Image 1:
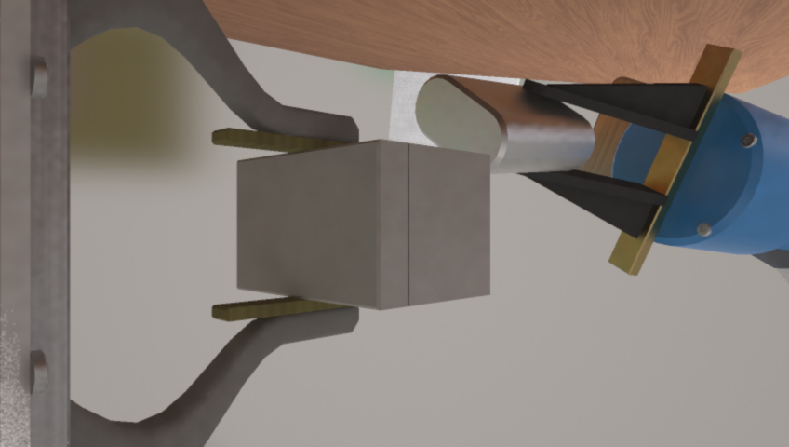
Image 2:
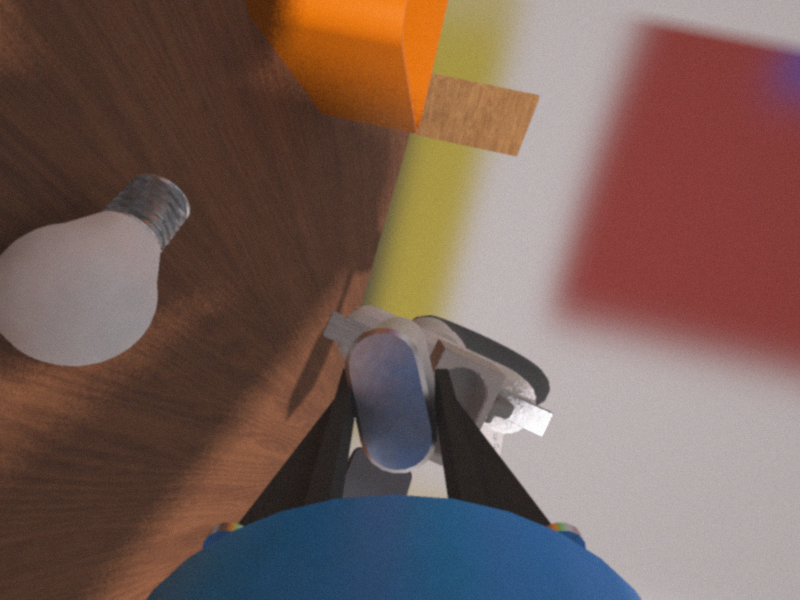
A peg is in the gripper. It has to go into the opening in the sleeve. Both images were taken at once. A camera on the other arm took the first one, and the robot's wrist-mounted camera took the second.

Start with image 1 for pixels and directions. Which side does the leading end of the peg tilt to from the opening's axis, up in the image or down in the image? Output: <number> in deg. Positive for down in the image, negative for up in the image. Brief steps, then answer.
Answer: Leading end at [455, 123]
30 mm back along its center line: [517, 126]
If it were straight, that would be at [517, 135]
The difference has a component of 8.6 px up in the image
At about 3.29 px/mm, that's 8.6 / 3.29 = 2.6 mm
Its back end leans asin(2.6 / 30) = 5° that way, so its leading end points down in the image
Final answer: 5
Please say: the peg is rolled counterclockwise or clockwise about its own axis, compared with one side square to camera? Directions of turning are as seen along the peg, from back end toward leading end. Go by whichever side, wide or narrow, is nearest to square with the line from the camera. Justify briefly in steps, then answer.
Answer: Across its leading end, its midline runs from [443, 148] to [468, 96]
Square to the camera, that would run from [453, 153] to [457, 92]
So it's rolled about 28° counterclockwise
Final answer: counterclockwise
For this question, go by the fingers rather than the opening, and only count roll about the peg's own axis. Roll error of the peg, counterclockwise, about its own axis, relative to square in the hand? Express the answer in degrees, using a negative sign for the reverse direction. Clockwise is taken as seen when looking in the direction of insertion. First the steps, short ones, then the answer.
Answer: Across its leading end, its midline runs from [443, 148] to [468, 96]
Square in the fingers, that would run from [447, 151] to [463, 94]
So it's rolled about 13° counterclockwise
Final answer: 13
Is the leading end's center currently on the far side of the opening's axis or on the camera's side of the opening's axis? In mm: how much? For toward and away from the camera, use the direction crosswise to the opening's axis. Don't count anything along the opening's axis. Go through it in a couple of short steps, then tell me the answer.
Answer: Image 1: leading end at [455, 123], opening at [409, 224]
Image 2: leading end at [403, 368], opening at [452, 411]
Let g be the gap along the axis, d the offset away from image 1's camera, and s the offset downward in image 1
s ≈ -25.6 mm
In image 1 it looks 12.5 mm out along the axis: 0.69 g - 0.72 d - 0.1 s = 12.5
In image 2 it looks -9.5 mm across the axis (right is positive): 0.63 d + 0.77 s = -9.5
Solving: g = 31.3 mm, d = 16.2 mm
Final answer: 16.2 mm to the far side
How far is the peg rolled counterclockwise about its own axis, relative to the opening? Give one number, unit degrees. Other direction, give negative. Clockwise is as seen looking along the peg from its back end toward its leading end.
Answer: 37
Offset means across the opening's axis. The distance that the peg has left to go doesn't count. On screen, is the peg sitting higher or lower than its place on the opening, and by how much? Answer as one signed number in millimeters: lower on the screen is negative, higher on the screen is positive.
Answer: +25.6 mm
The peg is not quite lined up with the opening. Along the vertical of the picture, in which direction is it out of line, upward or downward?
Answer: Upward
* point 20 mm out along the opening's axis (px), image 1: [466, 224]
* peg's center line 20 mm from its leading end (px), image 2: [399, 379]
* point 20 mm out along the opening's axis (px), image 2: [458, 426]
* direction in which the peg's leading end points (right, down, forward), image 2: [0.07, -0.02, 1.00]
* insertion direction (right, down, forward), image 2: [-0.01, -0.05, 1.00]
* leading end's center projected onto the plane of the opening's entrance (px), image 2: [402, 354]
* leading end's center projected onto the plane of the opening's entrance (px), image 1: [371, 107]
